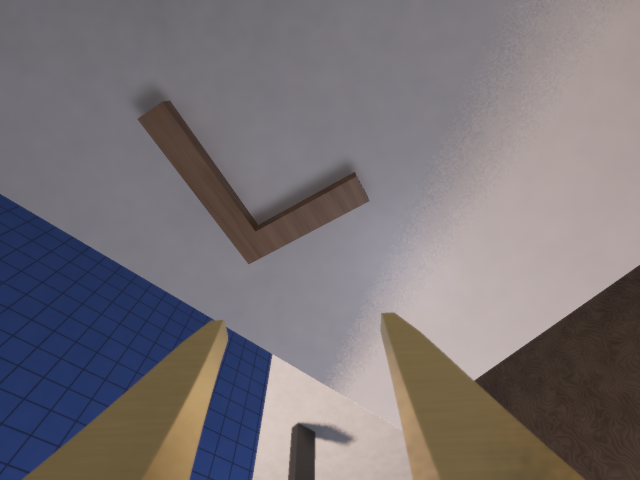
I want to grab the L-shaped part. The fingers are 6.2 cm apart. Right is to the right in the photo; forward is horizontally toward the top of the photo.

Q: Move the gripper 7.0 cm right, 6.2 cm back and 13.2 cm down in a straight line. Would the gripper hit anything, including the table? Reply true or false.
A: false
